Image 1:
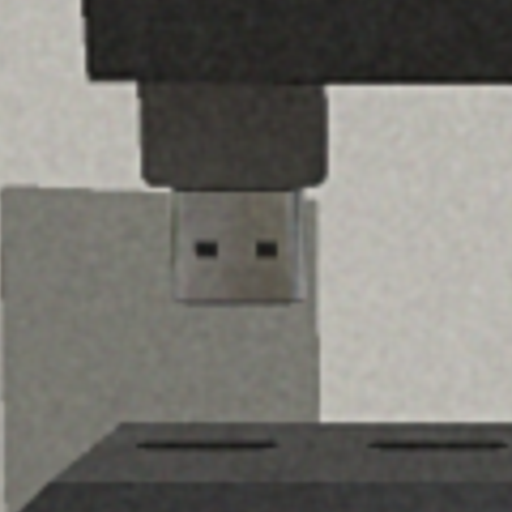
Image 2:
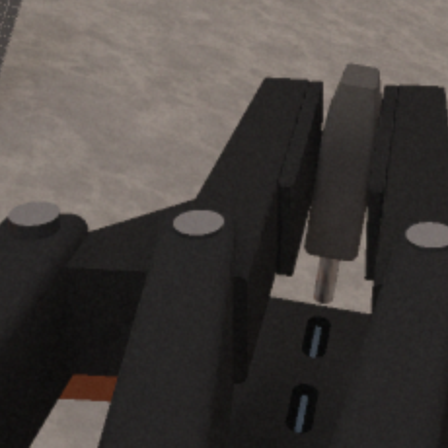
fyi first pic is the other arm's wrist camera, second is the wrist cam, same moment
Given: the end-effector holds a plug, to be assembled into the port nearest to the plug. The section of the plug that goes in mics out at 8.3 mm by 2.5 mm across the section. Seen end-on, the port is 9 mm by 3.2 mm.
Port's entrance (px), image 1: (207, 445)
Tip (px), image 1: (240, 302)
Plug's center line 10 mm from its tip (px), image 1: (235, 135)
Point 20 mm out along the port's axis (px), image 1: (196, 115)
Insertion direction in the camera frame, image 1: [0.00, 0.97, 0.23]
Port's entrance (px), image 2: (316, 336)
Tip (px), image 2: (325, 286)
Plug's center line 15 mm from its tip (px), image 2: (343, 179)
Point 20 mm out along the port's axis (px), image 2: (341, 198)
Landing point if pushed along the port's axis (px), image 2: (314, 347)
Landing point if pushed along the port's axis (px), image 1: (244, 445)
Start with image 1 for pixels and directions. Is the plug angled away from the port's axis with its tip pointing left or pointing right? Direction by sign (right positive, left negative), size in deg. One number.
0
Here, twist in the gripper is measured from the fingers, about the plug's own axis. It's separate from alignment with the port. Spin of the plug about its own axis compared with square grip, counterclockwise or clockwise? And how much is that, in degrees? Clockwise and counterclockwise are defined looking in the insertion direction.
0 degrees
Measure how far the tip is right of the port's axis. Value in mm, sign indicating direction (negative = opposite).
+2.3
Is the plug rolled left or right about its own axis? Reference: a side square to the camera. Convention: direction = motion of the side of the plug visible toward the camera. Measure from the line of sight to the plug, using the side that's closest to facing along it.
Left
